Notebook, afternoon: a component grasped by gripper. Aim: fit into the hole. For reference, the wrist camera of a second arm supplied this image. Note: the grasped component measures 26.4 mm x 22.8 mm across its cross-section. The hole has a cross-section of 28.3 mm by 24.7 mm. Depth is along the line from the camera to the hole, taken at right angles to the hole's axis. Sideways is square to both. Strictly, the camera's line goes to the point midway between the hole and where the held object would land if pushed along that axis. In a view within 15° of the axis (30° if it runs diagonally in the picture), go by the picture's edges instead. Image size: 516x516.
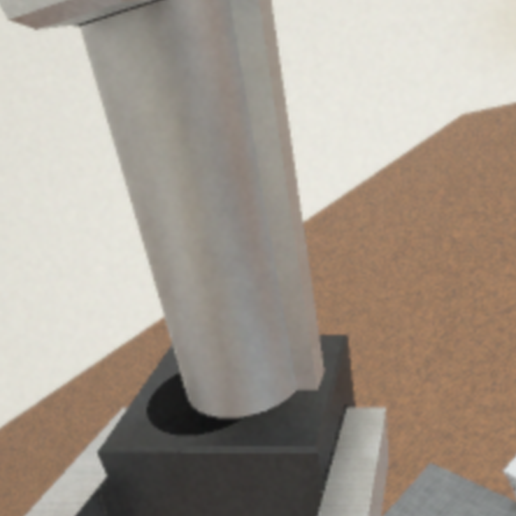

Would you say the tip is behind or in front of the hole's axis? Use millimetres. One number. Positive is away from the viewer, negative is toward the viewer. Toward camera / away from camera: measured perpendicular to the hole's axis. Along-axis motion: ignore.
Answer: -10

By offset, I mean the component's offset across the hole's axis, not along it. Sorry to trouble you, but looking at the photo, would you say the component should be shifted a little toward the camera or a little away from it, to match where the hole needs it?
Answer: away

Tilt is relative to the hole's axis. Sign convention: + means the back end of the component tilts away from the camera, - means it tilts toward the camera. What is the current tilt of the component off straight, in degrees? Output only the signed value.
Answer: +1.6

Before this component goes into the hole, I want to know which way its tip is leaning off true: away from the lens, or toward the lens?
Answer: Toward the lens

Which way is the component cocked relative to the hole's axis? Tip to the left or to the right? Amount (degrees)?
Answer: left, 0.3°
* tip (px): (248, 382)
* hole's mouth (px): (208, 394)
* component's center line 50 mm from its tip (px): (192, 132)
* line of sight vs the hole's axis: 52.8°
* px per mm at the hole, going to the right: 5.0
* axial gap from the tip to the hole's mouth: 8 mm
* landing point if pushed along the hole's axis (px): (254, 411)
